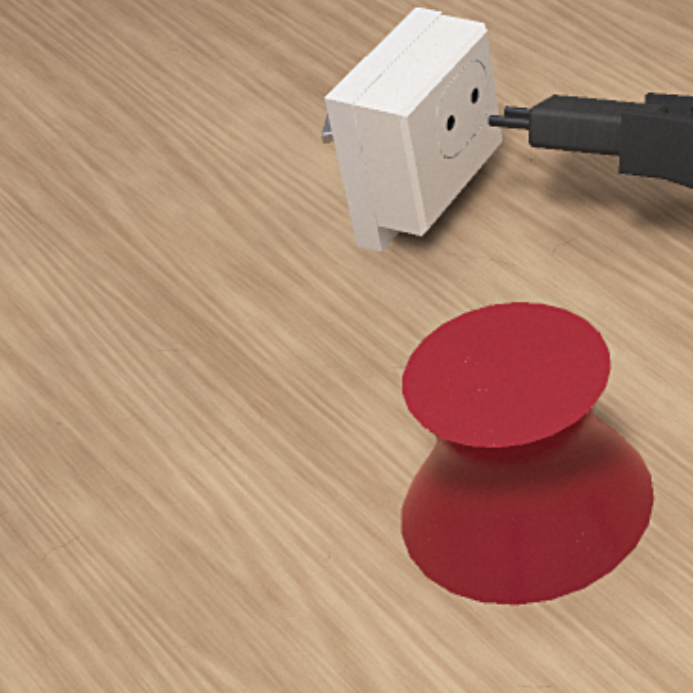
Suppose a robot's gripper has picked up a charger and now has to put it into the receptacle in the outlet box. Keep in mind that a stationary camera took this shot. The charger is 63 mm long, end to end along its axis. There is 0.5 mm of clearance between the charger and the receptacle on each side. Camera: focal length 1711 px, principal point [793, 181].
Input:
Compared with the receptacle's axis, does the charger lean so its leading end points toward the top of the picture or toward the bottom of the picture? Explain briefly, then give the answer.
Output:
Leading end at [497, 115]
30 mm back along its center line: [573, 123]
If it were straight, that would be at [567, 131]
The difference has a component of 8.6 px toward the top of the picture
At about 2.63 px/mm, that's 8.6 / 2.63 = 3.3 mm
Its tail end leans asin(3.3 / 30) = 6° that way, so its leading end points toward the bottom of the picture
So: down

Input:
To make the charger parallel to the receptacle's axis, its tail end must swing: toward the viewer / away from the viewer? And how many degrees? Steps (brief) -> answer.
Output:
Leading end at [497, 115]
30 mm back along its center line: [573, 123]
If it were straight, that would be at [567, 131]
The difference has a component of 4.8 px away from the viewer
At about 1.08 px/mm, that's 4.8 / 1.08 = 4.4 mm
Its tail end leans asin(4.4 / 30) = 8° that way, so its leading end points toward the viewer
So: toward, 8 degrees

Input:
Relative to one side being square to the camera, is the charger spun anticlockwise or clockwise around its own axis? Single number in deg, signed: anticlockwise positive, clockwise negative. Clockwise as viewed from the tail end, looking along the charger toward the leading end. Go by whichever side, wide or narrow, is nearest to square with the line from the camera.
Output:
12

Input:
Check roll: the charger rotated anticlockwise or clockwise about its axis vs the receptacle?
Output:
clockwise

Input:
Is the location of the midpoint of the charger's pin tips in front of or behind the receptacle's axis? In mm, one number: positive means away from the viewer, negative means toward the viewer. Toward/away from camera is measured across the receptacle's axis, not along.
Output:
4.5
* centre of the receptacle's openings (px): [463, 109]
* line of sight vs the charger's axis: 72 degrees
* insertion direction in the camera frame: [-0.94, -0.20, 0.28]
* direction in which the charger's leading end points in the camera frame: [-0.99, -0.10, 0.13]
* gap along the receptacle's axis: 12.5 mm
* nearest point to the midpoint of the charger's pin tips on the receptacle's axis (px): [491, 115]
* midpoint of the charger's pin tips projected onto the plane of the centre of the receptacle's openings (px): [468, 109]
